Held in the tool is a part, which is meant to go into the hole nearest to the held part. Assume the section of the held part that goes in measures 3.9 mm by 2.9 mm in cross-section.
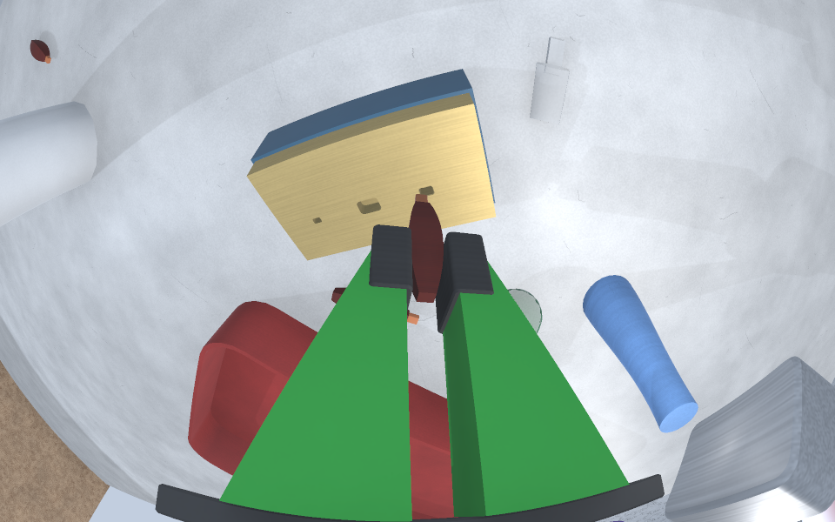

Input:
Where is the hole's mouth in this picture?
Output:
[426, 191]
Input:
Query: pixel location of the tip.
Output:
[421, 197]
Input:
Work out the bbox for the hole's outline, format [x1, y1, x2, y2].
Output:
[418, 185, 434, 196]
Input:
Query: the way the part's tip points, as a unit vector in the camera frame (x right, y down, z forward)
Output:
[-0.03, -0.74, 0.67]
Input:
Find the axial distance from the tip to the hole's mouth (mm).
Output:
1 mm
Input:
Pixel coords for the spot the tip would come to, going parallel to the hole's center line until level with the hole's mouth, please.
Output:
[420, 195]
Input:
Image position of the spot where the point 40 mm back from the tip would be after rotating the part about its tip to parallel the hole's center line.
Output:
[426, 297]
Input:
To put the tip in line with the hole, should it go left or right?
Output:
Right
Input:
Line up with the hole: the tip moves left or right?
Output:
Right
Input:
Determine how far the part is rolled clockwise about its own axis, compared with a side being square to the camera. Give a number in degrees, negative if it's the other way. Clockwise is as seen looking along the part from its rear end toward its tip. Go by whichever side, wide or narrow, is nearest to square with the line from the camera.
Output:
12
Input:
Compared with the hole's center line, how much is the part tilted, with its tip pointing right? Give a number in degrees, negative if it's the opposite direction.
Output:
0
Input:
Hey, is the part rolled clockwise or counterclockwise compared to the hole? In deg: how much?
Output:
Clockwise, 25 degrees
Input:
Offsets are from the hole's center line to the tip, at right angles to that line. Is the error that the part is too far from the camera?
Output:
Yes
